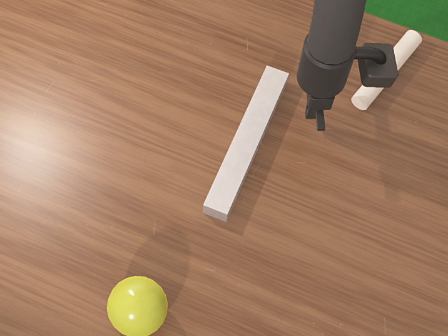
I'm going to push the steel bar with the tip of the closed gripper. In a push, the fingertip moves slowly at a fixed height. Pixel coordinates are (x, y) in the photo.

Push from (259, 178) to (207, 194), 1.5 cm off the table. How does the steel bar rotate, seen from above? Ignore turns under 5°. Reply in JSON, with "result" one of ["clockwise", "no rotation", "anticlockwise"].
{"result": "clockwise"}

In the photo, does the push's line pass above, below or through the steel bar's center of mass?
Below it

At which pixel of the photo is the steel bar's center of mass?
(247, 140)

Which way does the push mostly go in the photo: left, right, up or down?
left
